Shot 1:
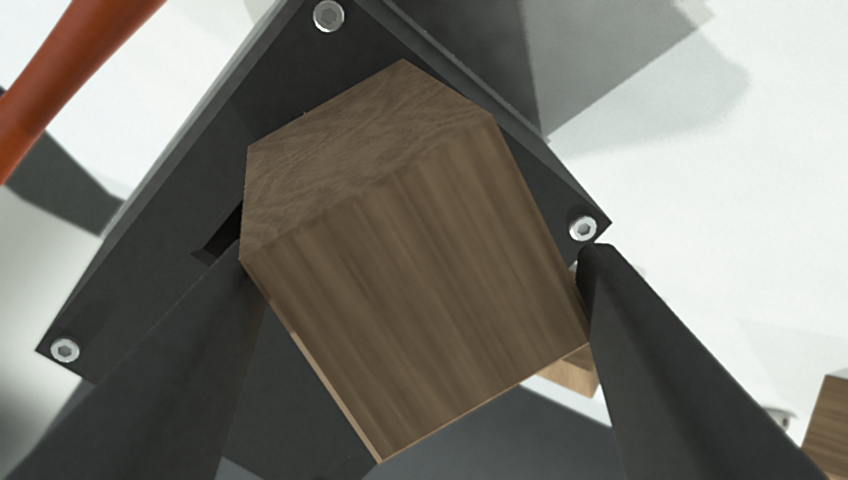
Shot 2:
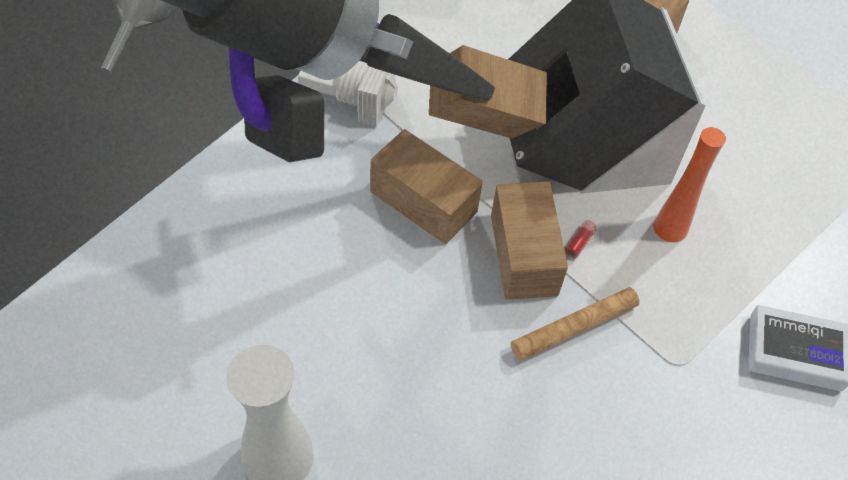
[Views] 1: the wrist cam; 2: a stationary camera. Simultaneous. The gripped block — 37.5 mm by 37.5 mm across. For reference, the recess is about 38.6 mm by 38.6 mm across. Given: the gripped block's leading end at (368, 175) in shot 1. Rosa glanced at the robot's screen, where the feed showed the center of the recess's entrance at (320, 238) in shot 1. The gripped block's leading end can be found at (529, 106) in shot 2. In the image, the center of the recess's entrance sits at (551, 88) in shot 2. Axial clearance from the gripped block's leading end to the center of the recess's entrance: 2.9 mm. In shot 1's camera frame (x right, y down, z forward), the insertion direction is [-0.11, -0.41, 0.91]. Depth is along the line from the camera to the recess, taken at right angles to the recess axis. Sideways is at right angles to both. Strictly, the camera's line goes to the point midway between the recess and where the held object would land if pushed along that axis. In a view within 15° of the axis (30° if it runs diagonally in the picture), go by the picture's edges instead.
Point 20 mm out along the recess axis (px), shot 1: (320, 278)
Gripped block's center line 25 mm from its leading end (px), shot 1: (384, 207)
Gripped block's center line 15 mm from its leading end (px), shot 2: (512, 101)
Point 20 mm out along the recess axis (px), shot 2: (530, 79)
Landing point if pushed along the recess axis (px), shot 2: (532, 107)
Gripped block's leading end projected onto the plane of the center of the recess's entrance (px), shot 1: (367, 171)

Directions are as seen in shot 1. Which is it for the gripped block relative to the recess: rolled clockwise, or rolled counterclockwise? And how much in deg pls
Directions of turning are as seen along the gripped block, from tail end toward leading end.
22.0 degrees clockwise

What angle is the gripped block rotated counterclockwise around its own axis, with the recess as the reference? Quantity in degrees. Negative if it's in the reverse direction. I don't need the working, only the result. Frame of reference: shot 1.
-22.0

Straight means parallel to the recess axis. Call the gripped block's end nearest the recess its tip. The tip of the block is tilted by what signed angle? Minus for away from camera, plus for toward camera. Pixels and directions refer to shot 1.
-5.1°

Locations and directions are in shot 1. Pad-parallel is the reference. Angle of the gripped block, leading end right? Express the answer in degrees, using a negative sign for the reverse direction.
-11.3

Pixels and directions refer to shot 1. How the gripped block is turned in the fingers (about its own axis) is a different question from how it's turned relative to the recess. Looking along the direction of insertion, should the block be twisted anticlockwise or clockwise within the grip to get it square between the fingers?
clockwise

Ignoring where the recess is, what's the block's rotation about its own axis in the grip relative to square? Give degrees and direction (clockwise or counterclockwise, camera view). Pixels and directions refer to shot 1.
28.5° counterclockwise

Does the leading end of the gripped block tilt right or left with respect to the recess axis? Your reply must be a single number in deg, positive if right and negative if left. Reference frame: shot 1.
-4.7

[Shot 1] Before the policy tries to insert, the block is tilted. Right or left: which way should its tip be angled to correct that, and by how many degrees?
Right, 4.7 degrees

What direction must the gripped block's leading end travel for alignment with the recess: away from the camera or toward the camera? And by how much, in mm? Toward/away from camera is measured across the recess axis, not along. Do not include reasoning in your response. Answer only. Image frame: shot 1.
16 mm away

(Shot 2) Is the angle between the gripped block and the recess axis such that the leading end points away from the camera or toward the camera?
Toward

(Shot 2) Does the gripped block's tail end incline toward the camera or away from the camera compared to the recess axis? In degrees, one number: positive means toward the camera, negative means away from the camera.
-4.3
